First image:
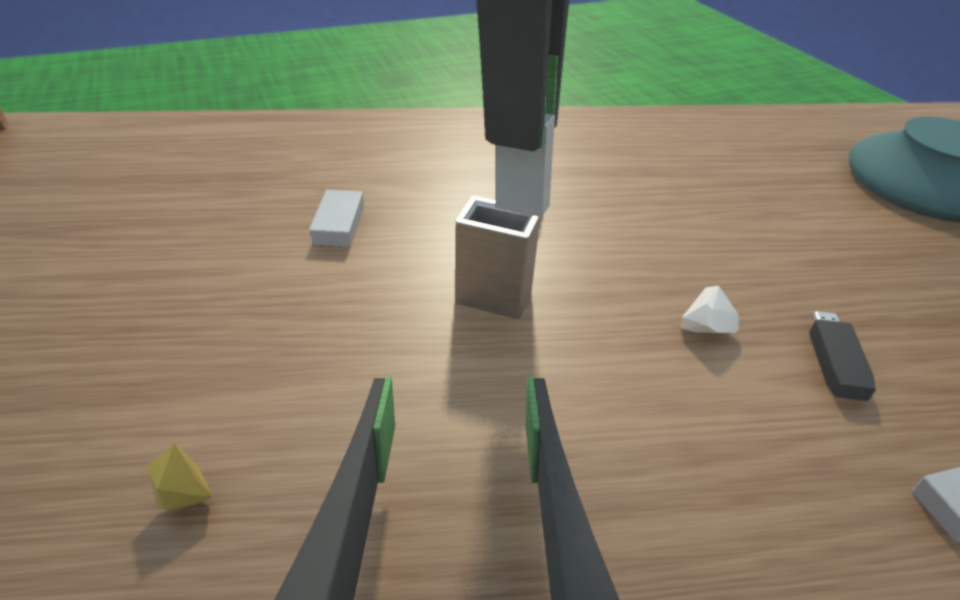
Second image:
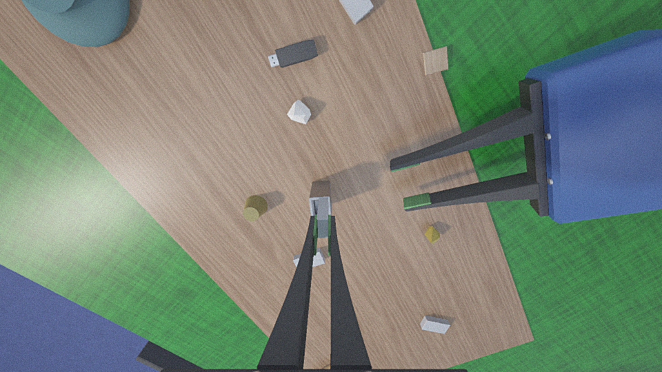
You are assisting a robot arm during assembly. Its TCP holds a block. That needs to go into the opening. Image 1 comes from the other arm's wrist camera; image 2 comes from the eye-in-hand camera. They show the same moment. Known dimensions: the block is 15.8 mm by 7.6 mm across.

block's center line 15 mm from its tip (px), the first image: [523, 165]
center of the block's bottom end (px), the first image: [522, 207]
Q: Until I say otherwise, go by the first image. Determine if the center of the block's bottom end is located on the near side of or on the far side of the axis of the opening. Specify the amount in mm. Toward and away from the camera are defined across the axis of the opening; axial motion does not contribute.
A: near side, 5.8 mm
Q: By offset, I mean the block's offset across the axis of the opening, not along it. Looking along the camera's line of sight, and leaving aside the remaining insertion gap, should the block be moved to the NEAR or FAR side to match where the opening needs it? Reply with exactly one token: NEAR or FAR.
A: FAR
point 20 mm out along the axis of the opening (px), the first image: [502, 162]
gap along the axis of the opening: 7.6 mm
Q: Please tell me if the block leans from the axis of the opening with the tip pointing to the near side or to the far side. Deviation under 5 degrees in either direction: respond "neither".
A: neither
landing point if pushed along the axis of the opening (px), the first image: [520, 227]
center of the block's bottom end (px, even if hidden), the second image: [323, 205]
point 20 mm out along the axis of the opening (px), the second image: [319, 223]
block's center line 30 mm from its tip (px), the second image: [322, 228]
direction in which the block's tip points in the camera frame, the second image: [0.00, -0.44, 0.90]
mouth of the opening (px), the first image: [498, 215]
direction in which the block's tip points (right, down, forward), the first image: [0.02, 0.77, 0.64]
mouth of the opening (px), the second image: [320, 211]
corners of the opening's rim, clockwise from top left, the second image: [313, 201], [325, 200], [327, 220], [315, 221]
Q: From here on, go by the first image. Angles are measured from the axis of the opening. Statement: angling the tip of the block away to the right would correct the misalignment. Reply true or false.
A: false
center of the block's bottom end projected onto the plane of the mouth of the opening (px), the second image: [324, 201]
